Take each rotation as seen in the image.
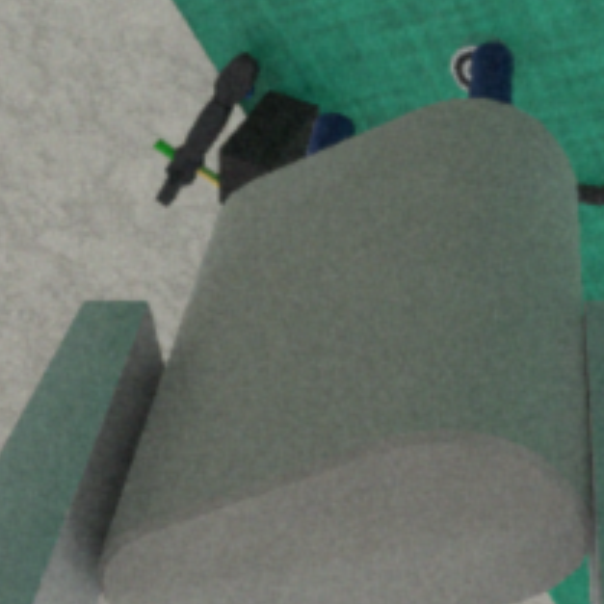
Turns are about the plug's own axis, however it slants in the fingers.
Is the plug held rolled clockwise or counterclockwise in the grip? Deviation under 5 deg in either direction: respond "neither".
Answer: Counterclockwise

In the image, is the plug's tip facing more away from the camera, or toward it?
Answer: Away

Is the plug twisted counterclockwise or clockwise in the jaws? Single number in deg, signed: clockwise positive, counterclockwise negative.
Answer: -28
